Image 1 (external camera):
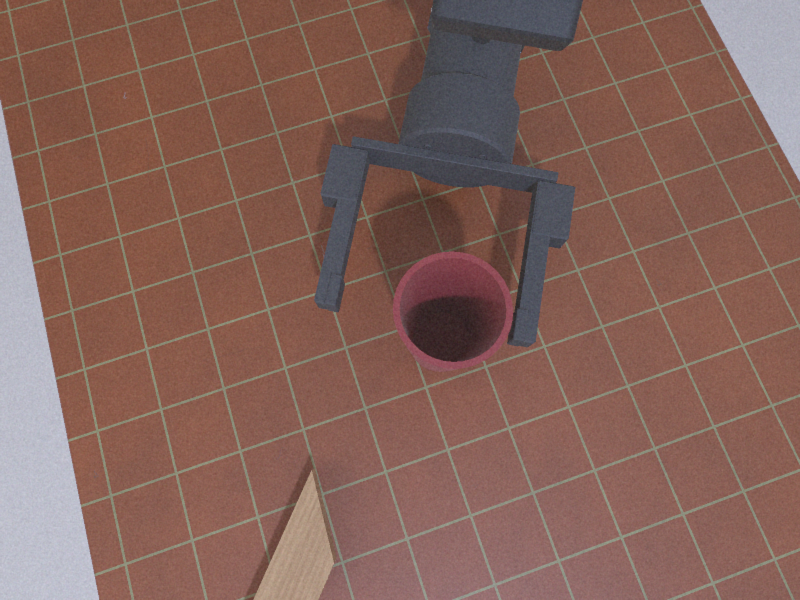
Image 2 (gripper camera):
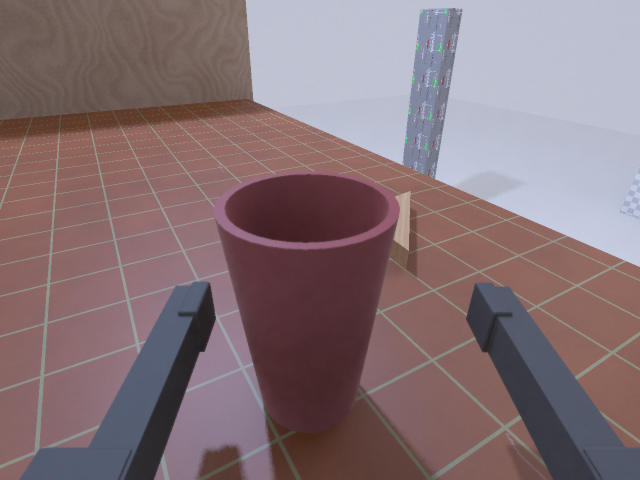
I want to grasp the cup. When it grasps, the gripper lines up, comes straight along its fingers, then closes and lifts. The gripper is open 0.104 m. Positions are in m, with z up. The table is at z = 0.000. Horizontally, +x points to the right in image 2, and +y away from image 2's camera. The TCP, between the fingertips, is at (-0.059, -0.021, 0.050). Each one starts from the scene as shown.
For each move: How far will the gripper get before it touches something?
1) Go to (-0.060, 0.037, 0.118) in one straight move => All the way
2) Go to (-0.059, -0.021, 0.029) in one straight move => About 0.014 m
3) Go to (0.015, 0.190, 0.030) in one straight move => About 0.039 m
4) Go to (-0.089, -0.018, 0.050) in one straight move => All the way
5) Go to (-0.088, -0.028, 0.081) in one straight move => All the way
